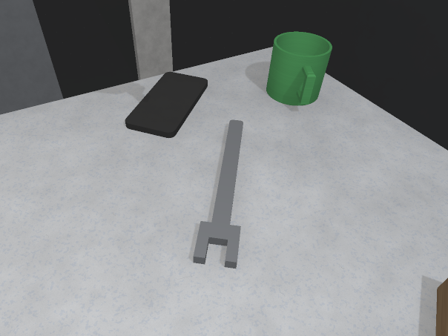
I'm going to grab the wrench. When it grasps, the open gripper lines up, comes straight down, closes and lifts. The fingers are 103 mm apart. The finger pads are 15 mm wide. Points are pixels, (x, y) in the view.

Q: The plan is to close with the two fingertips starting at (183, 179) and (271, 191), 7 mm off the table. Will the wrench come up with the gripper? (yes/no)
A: yes
